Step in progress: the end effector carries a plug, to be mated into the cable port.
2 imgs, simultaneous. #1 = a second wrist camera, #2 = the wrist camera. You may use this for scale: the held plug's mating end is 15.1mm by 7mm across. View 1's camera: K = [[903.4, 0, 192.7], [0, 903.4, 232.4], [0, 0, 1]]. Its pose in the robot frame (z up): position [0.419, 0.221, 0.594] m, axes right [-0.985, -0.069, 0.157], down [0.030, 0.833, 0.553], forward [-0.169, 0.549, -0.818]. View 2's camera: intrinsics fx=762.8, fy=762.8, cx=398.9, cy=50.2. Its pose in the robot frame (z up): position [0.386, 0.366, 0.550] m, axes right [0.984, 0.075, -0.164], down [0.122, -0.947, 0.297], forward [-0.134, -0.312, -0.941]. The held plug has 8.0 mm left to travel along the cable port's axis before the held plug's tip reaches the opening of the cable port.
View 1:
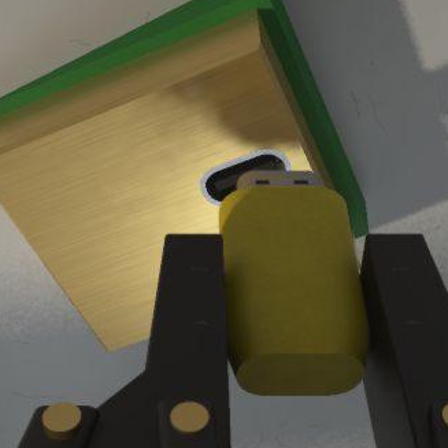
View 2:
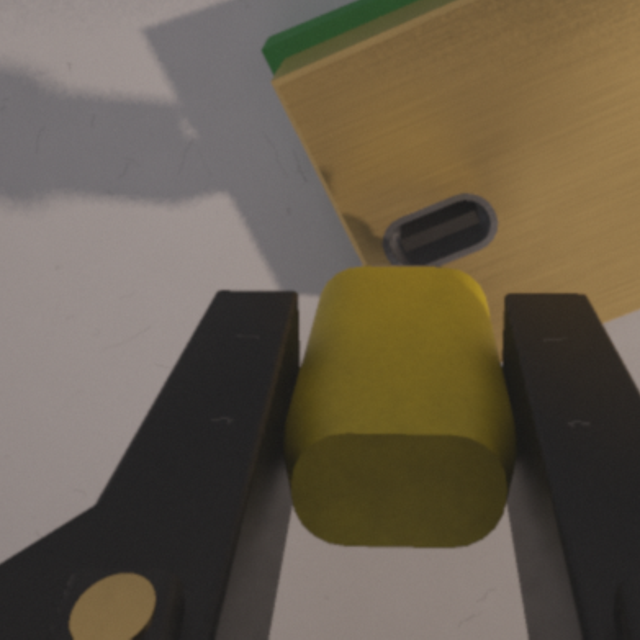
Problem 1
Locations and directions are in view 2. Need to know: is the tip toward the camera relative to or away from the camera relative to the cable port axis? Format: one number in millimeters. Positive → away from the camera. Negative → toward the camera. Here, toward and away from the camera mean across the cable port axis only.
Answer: 4.0
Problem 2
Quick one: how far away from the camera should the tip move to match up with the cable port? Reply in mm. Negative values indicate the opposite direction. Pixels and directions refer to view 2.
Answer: -4.0
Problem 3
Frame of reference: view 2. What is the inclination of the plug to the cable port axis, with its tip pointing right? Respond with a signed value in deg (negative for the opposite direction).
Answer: 0
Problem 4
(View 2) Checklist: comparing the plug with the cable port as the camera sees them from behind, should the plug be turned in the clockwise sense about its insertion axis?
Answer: No
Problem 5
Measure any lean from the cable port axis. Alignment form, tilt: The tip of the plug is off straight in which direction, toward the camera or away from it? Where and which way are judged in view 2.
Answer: The tip is off straight by 7° away from the camera.
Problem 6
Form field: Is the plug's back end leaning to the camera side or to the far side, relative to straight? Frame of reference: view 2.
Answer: The back end leans 7° to the camera side.
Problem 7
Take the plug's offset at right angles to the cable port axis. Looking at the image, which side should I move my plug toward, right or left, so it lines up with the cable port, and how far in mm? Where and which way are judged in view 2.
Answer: Right, 5.7 mm
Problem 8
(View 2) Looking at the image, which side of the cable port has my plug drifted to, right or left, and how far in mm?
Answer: Left, 5.7 mm
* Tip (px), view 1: (278, 184)
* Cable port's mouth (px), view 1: (245, 178)
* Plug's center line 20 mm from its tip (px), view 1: (288, 266)
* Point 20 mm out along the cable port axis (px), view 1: (250, 245)
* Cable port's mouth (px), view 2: (440, 233)
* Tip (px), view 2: (403, 288)
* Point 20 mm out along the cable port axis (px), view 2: (447, 309)
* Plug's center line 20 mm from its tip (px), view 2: (401, 362)
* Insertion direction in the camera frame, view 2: [0.01, -0.23, 0.97]
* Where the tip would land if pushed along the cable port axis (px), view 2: (403, 259)
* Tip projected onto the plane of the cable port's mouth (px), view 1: (275, 159)
